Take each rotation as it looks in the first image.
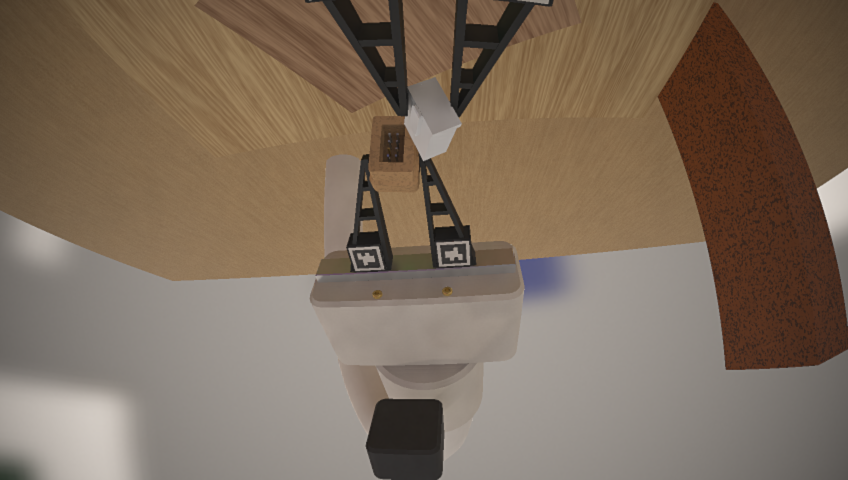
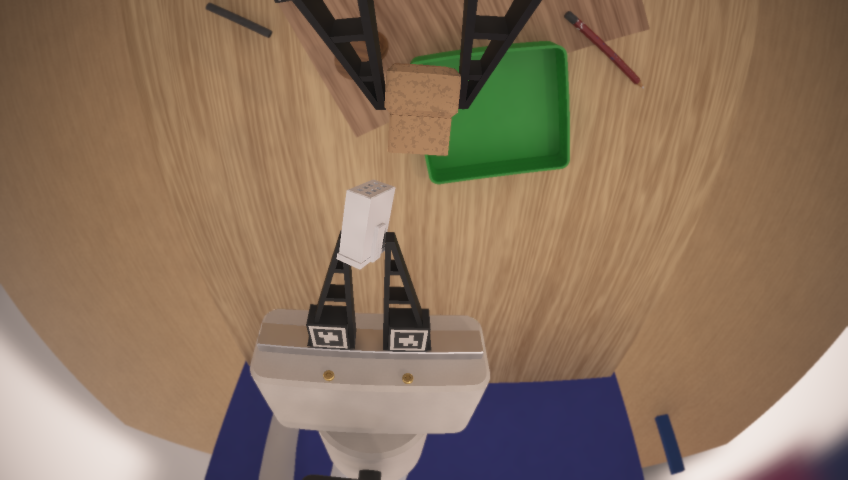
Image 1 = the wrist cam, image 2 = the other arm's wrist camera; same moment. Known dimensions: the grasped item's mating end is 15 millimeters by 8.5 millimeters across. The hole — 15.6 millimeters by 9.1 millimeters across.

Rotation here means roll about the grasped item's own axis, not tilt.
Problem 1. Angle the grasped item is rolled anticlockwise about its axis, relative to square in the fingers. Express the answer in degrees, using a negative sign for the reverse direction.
28
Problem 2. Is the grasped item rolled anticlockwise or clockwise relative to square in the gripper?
Anticlockwise
